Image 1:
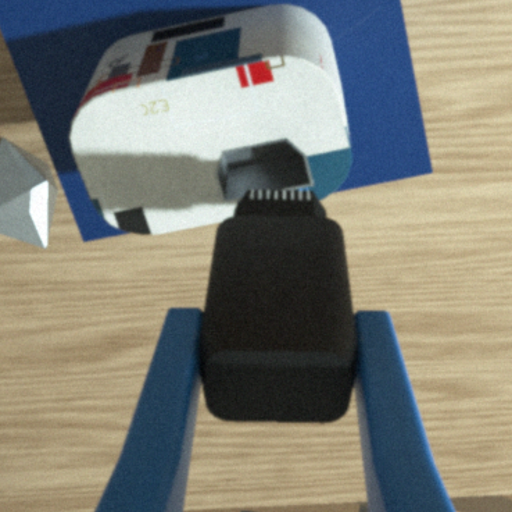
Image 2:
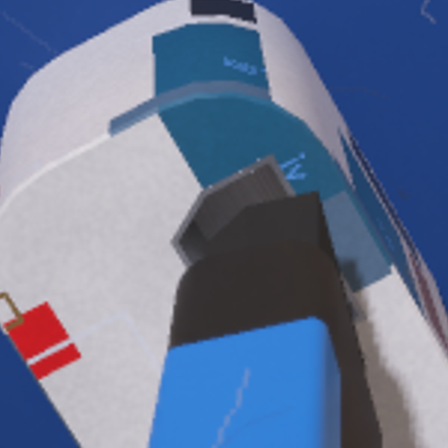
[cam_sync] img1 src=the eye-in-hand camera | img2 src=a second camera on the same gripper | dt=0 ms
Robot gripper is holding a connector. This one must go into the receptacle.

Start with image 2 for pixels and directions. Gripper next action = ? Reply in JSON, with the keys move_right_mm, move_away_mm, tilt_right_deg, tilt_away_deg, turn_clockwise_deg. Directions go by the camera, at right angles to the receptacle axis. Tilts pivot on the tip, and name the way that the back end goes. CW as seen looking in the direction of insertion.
{"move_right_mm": -1.6, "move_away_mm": 4.1, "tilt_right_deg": 6, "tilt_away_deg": -1, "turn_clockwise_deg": -14}
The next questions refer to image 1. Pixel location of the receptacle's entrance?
(261, 169)
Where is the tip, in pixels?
(280, 214)
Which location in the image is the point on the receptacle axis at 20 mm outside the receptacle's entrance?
(259, 227)
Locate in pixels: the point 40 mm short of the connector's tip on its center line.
(278, 346)
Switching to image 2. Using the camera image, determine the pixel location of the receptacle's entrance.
(262, 267)
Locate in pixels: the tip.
(283, 291)
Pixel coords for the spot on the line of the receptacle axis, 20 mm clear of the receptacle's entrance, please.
(278, 375)
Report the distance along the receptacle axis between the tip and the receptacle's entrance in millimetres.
13 mm
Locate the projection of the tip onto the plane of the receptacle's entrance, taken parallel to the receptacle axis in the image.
(272, 226)
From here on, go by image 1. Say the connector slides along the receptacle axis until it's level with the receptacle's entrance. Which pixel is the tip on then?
(279, 177)
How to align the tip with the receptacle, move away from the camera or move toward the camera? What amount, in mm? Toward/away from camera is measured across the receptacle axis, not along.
toward, 2 mm
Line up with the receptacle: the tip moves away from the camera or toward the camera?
toward
